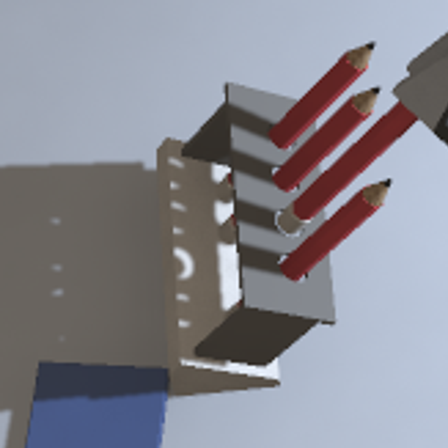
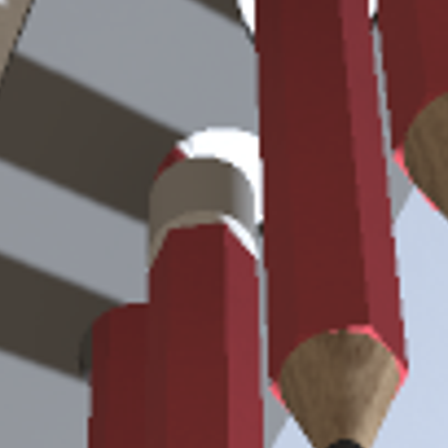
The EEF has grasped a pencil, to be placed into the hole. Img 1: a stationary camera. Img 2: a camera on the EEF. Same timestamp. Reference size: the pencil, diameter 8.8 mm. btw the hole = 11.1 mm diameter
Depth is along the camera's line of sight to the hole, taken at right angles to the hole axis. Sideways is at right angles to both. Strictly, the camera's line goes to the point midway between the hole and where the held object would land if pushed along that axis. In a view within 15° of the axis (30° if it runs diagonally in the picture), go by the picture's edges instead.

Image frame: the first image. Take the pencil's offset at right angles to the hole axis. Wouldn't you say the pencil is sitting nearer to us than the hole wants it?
Yes
